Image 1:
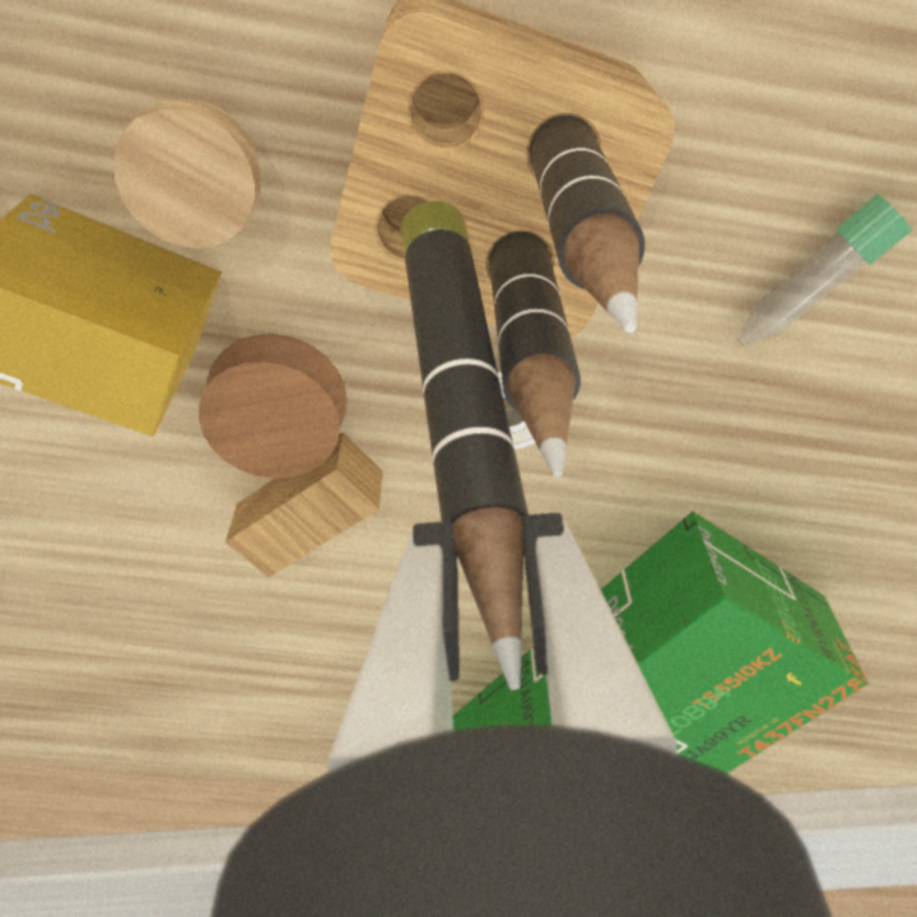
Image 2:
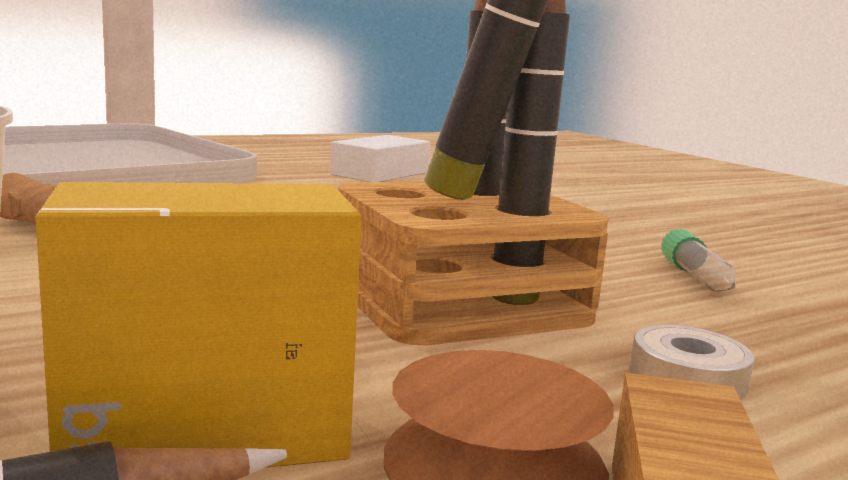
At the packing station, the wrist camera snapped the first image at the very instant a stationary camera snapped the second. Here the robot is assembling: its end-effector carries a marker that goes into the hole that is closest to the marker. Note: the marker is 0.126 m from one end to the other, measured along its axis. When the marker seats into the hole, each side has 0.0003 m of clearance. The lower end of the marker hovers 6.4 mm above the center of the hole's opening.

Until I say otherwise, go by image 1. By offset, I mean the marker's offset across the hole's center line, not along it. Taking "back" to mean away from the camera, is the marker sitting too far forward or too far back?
too far forward
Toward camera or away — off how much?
3.7 mm toward the camera.
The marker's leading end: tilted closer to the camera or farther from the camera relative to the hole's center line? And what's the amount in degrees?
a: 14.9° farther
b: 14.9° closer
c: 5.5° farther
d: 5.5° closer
b
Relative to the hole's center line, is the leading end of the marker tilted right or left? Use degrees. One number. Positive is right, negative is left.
-7.7
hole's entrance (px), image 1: [410, 229]
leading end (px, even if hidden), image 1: [432, 226]
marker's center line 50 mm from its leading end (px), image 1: [457, 364]
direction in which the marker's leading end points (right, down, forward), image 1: [-0.12, -0.79, 0.61]
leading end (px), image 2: [447, 189]
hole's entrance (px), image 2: [439, 212]
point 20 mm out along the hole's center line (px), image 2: [443, 150]
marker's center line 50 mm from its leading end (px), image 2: [503, 40]
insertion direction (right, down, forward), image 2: [-0.07, 0.97, 0.25]
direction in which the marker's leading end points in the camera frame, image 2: [-0.33, 0.88, 0.35]
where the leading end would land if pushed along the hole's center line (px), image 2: [445, 208]
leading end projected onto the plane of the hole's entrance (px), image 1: [433, 217]
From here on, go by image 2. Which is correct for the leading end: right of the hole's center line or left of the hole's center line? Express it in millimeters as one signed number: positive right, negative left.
2.1
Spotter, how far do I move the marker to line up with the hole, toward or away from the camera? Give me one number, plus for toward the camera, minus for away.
+6.6 mm
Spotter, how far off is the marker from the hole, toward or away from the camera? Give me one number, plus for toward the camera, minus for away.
-6.6 mm
